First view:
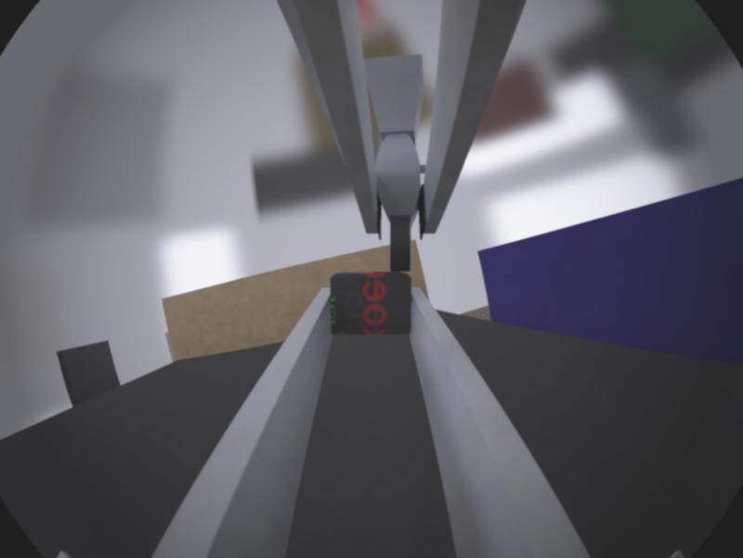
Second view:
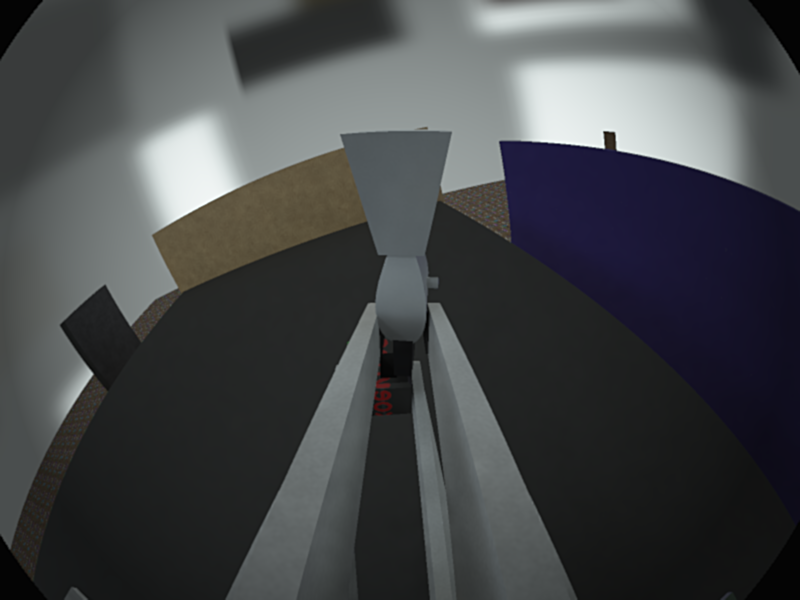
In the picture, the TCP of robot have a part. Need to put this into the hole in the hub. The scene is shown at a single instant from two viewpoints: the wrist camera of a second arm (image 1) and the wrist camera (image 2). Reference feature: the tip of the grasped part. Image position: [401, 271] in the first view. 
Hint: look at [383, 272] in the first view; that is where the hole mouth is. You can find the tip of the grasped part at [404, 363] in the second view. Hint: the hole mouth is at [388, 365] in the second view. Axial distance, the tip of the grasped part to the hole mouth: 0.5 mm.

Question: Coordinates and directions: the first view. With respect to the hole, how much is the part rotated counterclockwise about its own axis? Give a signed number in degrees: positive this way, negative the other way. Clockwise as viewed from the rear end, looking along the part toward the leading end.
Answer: -11
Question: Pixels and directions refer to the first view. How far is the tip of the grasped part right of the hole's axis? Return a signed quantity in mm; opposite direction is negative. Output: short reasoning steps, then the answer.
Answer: Leading end at [401, 271], hole at [383, 272]
Gap along the axis ≈ 0.5 mm
Pushed straight in, it lands at [401, 272]
Its miss has a component of 18.2 px right
Scale that way ≈ 2.52 px/mm
Offset = 18.2 / 2.52 = 7.2 mm
Final answer: 7.2
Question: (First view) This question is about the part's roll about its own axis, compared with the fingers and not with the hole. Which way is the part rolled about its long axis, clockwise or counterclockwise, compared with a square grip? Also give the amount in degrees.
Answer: 6 degrees clockwise
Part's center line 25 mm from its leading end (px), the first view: [401, 209]
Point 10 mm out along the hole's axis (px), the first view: [383, 247]
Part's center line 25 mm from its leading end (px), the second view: [404, 319]
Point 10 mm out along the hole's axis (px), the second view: [387, 349]
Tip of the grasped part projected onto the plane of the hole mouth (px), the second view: [404, 364]
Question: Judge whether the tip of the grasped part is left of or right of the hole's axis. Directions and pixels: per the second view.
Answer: Right
